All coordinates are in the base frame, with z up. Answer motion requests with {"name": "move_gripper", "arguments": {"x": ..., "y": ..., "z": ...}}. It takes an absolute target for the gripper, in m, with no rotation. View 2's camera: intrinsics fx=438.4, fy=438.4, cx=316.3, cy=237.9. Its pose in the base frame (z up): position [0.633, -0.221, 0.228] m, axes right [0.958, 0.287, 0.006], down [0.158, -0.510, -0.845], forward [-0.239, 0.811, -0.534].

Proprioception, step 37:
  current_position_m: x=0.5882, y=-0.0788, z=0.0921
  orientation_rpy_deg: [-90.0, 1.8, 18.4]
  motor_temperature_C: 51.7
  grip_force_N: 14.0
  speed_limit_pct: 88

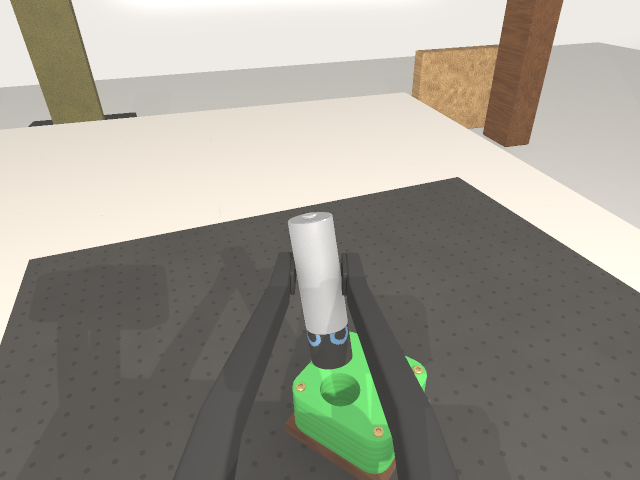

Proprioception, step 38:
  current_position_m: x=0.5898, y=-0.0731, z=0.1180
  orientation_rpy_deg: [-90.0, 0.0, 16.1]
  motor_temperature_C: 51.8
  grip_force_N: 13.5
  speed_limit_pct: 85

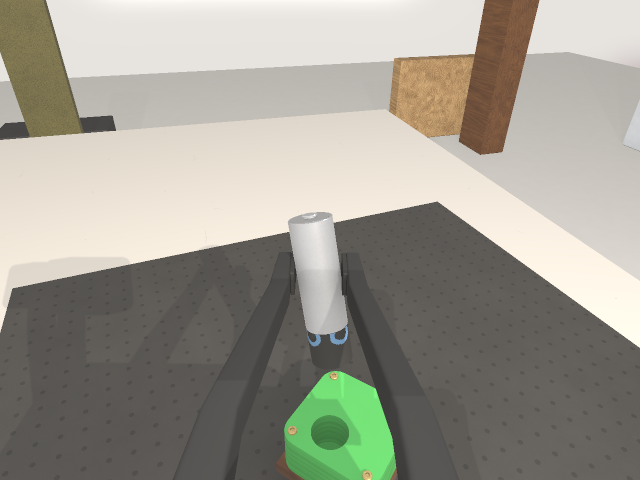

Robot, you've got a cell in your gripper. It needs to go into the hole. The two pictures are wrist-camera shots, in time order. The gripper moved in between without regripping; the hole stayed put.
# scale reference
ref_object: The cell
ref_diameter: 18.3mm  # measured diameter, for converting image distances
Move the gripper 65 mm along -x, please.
{"name": "move_gripper", "arguments": {"x": 0.5248, "y": -0.0731, "z": 0.1180}}

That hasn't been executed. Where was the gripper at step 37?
x=0.5882, y=-0.0788, z=0.0921

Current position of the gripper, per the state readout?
x=0.5898, y=-0.0731, z=0.1180

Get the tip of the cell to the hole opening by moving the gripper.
{"name": "move_gripper", "arguments": {"x": 0.5909, "y": -0.0772, "z": 0.0706}}
